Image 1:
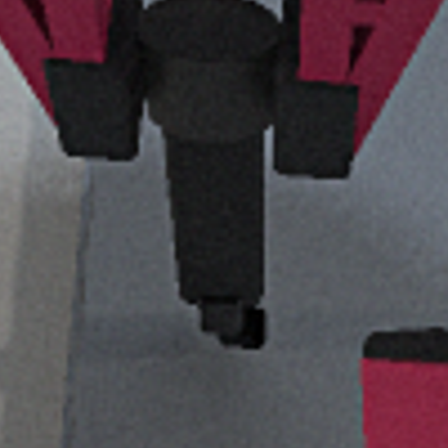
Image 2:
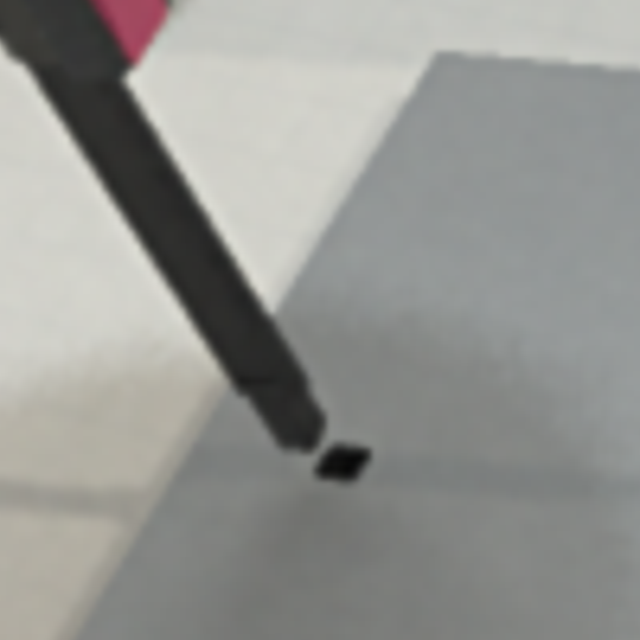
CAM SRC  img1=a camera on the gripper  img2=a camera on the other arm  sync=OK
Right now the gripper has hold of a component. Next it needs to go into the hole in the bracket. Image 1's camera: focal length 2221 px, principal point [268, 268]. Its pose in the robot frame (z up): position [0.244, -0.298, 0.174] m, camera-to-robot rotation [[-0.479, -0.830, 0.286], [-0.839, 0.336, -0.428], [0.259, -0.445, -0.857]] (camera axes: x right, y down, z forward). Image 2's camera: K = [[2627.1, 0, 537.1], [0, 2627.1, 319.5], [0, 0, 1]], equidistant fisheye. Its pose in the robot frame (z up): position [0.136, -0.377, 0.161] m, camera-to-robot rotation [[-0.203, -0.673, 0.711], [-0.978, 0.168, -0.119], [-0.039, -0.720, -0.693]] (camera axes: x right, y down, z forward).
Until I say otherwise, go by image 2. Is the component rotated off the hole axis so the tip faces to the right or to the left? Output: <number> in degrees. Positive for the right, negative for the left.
11
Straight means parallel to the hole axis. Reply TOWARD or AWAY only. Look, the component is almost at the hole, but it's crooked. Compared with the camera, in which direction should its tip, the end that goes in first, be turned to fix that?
TOWARD
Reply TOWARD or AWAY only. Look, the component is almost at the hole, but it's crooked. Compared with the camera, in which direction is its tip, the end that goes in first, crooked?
AWAY
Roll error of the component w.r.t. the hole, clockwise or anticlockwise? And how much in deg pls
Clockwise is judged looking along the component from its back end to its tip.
0°
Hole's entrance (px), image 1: [242, 326]
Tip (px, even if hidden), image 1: [222, 316]
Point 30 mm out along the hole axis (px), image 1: [286, 172]
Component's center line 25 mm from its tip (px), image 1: [218, 228]
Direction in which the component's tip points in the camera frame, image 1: [-0.01, 0.32, 0.95]
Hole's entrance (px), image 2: [342, 462]
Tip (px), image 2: [306, 438]
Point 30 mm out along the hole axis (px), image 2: [269, 211]
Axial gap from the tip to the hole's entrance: 4 mm
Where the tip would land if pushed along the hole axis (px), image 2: [315, 466]
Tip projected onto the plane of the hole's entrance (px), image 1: [218, 333]
